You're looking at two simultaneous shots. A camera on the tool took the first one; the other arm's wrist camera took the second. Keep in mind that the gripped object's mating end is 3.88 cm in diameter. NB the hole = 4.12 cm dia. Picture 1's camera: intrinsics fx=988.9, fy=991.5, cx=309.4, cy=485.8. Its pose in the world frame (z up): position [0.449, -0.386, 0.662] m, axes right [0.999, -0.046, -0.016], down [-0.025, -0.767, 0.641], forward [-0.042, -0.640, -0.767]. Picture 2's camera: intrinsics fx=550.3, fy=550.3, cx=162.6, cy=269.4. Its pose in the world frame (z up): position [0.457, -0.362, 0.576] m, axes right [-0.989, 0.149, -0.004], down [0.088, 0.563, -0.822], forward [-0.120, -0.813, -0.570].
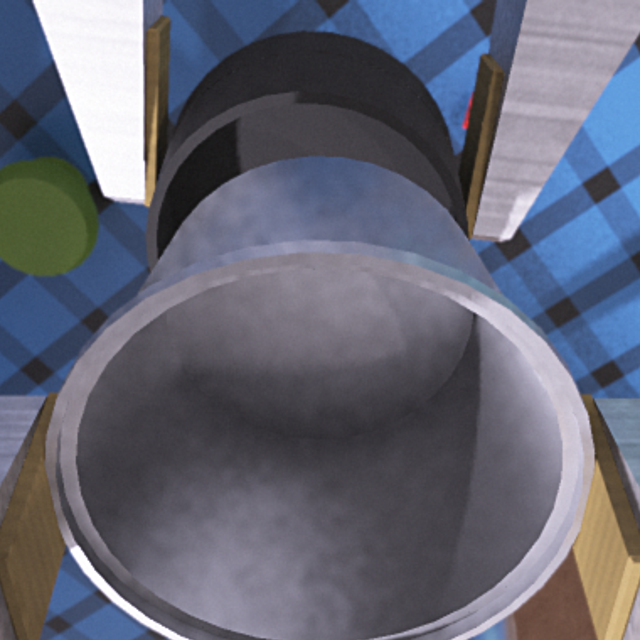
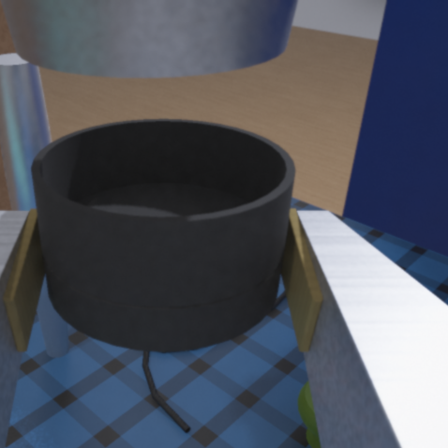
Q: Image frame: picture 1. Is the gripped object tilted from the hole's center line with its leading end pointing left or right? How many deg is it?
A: 1° left
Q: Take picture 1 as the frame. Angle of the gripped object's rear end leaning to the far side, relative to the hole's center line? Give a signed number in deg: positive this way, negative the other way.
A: -1
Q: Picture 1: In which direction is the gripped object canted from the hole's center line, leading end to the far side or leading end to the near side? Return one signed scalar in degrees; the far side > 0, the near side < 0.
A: 1
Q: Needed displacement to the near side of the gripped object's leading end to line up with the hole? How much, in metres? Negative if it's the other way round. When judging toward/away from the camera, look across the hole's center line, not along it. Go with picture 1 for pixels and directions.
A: -0.0027
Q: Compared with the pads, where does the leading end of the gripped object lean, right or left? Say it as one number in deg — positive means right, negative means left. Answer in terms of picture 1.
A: 0
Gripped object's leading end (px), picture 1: (319, 313)
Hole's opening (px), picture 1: (307, 255)
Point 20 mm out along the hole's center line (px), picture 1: (302, 335)
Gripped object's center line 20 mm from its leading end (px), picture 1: (319, 412)
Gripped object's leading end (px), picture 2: (151, 42)
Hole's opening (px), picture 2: (163, 160)
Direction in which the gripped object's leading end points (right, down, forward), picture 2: [0.01, 0.83, 0.56]
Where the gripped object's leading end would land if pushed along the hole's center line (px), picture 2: (152, 166)
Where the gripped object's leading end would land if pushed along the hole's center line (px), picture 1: (322, 237)
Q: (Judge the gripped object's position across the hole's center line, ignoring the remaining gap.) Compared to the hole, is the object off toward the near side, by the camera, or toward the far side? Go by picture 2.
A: Toward the near side, 2.9 mm.
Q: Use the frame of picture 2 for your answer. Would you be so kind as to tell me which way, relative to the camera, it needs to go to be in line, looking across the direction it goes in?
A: Away from the camera
